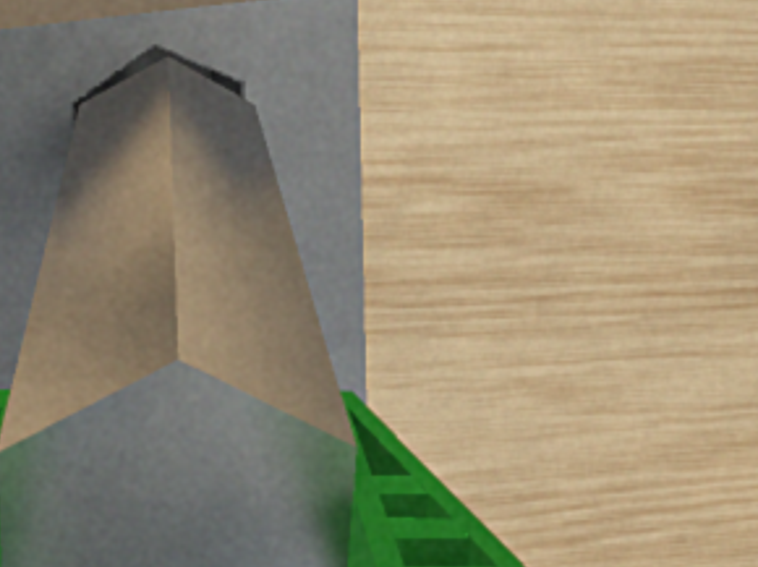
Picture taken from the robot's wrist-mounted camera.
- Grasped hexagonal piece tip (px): (167, 151)
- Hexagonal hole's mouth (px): (162, 140)
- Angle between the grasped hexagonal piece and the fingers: 1°
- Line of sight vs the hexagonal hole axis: 23°
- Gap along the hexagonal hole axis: 5 mm
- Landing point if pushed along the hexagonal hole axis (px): (162, 140)
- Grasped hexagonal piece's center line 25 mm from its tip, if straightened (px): (193, 219)

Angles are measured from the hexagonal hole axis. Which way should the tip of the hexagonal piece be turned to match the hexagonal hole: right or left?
Left

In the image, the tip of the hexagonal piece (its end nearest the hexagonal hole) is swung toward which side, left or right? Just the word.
right

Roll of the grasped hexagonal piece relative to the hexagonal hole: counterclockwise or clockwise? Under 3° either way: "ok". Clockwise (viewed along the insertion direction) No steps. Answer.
Clockwise

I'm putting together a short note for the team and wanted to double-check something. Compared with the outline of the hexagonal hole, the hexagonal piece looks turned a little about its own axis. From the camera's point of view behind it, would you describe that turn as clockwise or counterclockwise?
Clockwise
